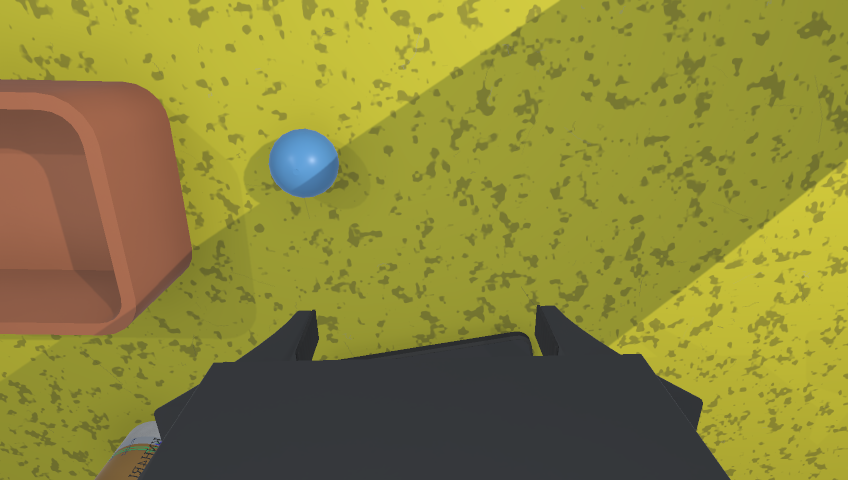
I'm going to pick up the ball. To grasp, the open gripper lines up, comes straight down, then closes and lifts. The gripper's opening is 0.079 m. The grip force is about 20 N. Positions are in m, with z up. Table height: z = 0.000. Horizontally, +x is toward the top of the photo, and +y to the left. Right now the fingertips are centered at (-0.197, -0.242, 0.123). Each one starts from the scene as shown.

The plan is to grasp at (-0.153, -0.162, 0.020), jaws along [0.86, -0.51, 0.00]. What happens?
It slips out as the fingers close.

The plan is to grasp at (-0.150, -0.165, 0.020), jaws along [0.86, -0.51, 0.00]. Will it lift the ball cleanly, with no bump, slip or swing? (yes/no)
no
